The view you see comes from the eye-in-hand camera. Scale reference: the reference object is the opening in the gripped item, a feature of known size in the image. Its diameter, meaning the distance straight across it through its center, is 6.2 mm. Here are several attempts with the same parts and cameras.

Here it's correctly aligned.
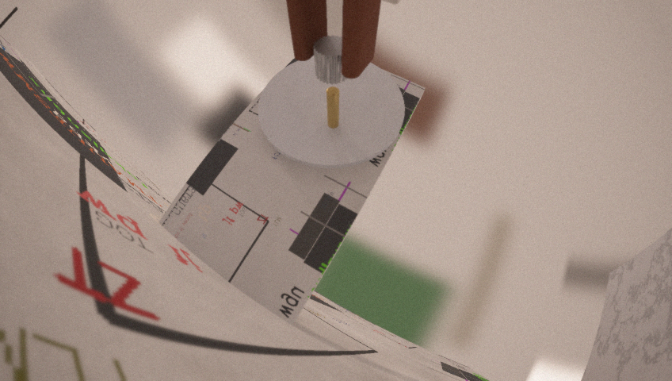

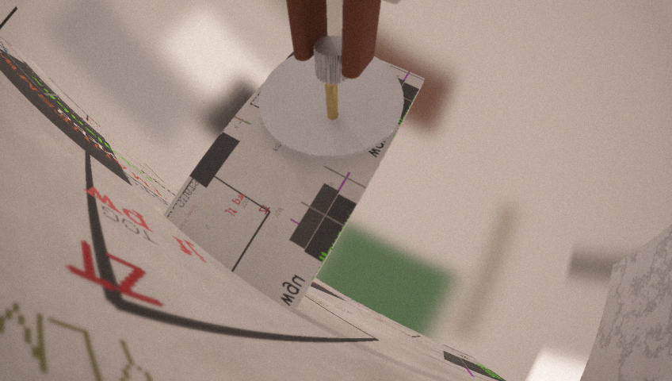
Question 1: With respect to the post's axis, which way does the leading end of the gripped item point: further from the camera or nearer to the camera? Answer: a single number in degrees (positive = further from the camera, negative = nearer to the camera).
-2
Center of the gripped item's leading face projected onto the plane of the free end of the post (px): (333, 88)
